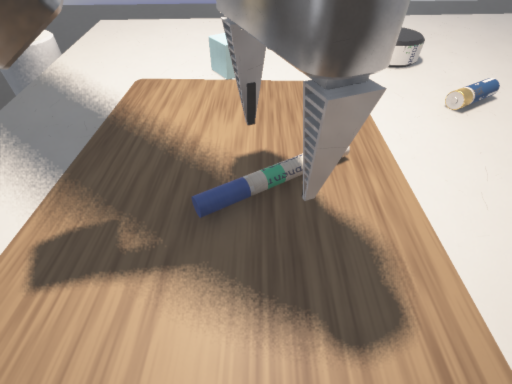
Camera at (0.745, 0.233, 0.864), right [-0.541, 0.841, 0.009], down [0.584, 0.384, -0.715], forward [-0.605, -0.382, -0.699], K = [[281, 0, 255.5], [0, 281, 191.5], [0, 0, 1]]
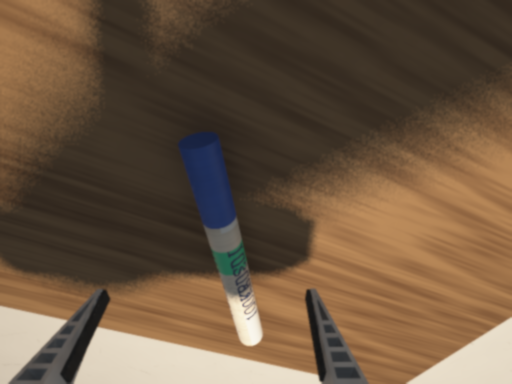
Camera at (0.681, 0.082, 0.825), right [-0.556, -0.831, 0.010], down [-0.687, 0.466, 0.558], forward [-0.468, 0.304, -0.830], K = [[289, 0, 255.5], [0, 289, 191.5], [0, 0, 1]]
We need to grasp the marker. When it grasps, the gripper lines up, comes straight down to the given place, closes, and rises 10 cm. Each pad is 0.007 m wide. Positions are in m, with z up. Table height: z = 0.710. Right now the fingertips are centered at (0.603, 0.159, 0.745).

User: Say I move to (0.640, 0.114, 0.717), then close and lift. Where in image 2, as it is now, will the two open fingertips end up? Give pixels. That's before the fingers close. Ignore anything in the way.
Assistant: (138, 148) and (348, 149)

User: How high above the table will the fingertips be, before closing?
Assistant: 0.007 m

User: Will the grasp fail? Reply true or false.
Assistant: false

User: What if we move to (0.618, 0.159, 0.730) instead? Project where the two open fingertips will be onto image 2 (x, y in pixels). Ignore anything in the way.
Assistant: (96, 249) and (285, 248)

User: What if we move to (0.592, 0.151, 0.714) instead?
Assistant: (158, 250) and (318, 250)

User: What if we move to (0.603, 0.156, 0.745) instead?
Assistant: (114, 291) and (311, 290)

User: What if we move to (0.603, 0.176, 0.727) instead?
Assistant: (100, 277) and (270, 276)

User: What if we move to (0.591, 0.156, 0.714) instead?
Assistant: (152, 255) and (310, 254)

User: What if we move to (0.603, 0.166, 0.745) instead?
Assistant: (98, 299) and (291, 299)
